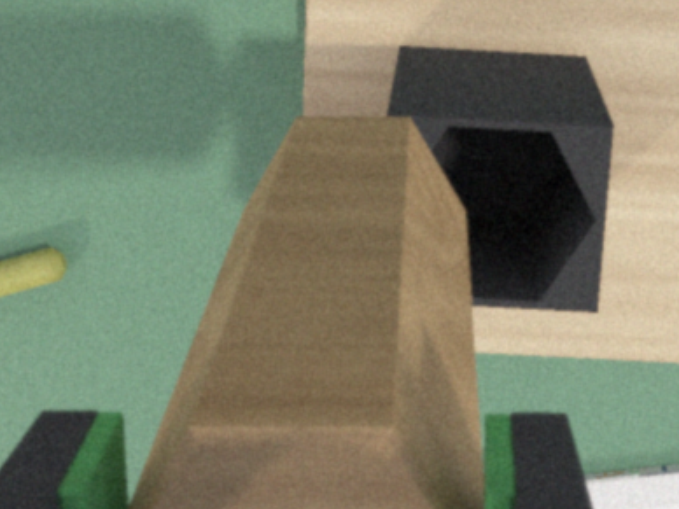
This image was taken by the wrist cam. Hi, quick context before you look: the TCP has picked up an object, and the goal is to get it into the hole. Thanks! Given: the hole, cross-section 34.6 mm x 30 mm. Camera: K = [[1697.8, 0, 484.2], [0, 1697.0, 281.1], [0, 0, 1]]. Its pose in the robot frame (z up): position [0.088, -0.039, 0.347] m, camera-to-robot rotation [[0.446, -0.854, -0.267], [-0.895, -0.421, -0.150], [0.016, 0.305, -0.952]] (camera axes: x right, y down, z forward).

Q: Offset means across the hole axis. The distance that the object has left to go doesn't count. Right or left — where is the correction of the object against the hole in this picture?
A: Right
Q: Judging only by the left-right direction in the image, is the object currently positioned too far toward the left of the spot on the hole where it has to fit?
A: Yes
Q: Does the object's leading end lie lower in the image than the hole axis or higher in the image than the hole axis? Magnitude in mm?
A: higher, 7.2 mm
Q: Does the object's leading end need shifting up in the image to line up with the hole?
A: no
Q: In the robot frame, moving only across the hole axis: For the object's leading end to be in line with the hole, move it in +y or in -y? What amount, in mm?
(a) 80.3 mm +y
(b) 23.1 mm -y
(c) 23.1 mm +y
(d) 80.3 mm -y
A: b
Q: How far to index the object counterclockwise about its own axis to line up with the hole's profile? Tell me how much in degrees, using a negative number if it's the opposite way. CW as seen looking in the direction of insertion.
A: -3
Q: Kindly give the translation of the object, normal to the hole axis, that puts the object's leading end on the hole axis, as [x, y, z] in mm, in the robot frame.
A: [3.5, -23.1, 0.0]
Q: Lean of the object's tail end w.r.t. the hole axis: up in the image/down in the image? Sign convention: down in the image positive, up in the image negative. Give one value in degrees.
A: 0
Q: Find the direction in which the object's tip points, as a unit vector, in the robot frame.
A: [0.00, 0.02, -1.00]
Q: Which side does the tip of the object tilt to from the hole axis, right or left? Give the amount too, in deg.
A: left, 1 deg
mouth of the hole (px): (494, 215)
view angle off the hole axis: 16 deg
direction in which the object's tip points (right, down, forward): [-0.03, -0.31, 0.95]
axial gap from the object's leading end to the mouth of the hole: 22.1 mm
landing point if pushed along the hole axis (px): (362, 174)
